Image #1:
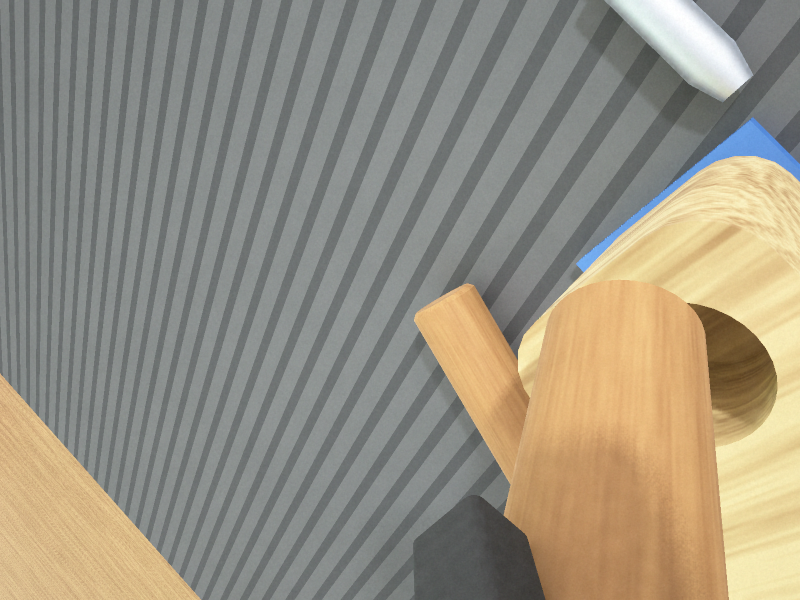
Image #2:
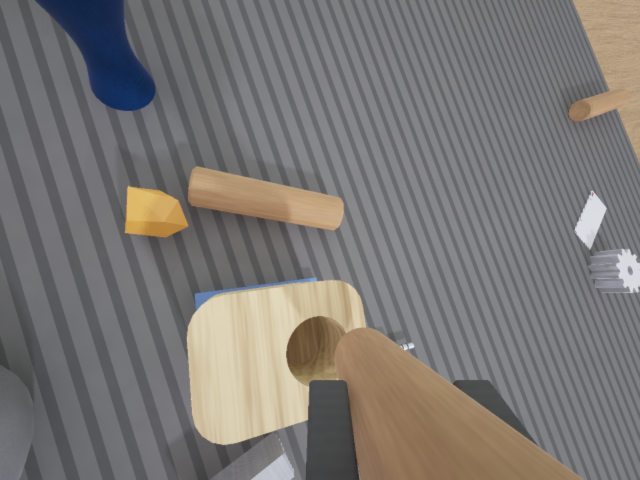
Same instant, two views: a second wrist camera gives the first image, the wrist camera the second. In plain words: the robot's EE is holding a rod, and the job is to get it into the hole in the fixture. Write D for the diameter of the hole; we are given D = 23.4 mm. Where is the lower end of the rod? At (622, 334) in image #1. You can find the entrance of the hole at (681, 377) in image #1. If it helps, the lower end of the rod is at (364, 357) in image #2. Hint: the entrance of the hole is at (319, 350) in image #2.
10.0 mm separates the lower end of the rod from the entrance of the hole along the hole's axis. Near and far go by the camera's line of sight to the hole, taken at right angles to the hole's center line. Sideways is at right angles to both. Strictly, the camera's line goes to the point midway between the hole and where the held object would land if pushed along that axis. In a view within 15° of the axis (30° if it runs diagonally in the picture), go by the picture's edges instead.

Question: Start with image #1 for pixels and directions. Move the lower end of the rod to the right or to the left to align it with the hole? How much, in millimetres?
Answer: right, 9.2 mm
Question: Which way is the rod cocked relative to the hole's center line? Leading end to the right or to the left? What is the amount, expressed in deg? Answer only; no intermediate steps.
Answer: left, 16°
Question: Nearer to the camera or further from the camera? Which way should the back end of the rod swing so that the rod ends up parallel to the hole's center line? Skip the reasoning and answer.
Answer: nearer
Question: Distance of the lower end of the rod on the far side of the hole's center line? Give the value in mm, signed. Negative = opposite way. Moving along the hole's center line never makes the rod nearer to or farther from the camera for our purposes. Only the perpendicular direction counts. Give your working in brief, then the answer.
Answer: Image #1: leading end at (622, 334), hole at (681, 377)
Image #2: leading end at (364, 357), hole at (319, 350)
Let g be the gap along the axis, d the offset away from image #1's camera, and s the offset to the right in image #1
s ≈ -9.2 mm
In image #1 it looks -2.6 mm out along the axis: 0.48 g + 0.87 d + 0.09 s = -2.6
In image #2 it looks 13.6 mm out along the axis: 0.39 g - 0.85 d - 0.35 s = 13.6
Solving: g = 10.1 mm, d = -7.6 mm
So: -7.6
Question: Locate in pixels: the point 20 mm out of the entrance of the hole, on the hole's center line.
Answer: (651, 453)
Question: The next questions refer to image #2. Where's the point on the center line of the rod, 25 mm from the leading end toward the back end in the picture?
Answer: (382, 385)
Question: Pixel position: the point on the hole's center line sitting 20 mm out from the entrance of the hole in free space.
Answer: (343, 366)
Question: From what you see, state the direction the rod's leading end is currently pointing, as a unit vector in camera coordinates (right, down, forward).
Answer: [0.00, 0.16, 0.99]
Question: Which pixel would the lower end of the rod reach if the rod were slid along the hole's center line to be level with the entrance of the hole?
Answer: (350, 351)
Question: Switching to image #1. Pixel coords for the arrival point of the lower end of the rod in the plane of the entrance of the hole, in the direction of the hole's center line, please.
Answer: (639, 307)
